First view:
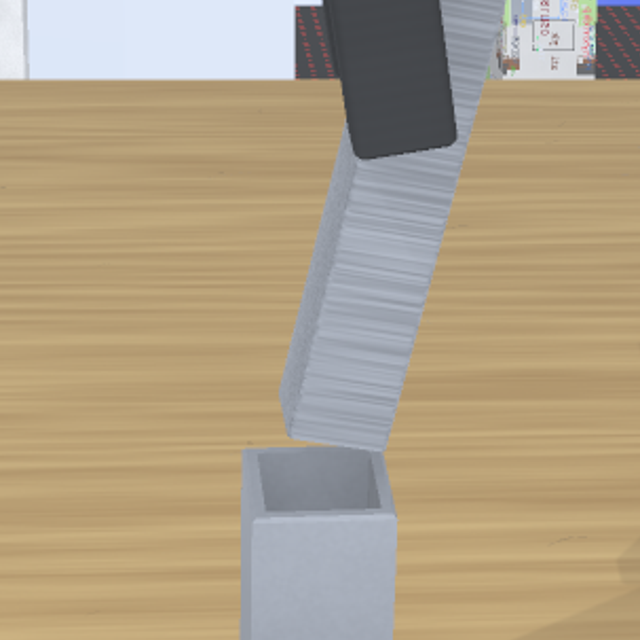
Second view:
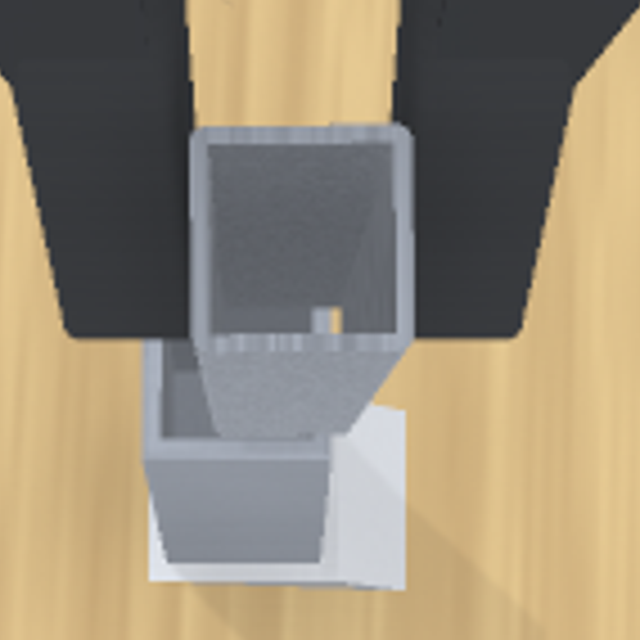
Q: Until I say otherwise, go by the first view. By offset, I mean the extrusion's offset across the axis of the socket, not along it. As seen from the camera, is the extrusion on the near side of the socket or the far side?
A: far
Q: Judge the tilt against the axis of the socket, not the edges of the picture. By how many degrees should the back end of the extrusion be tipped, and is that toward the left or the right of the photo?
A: 12°, toward the left.
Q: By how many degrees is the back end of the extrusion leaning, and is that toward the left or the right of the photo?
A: 12°, toward the right.
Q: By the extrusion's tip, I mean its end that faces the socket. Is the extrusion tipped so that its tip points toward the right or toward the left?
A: Its tip points toward the left.
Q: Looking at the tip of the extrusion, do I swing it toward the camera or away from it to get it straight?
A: Away
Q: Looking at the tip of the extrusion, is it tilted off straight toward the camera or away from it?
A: Toward
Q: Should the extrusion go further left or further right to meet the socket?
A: left
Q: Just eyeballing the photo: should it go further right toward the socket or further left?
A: It should go further left.
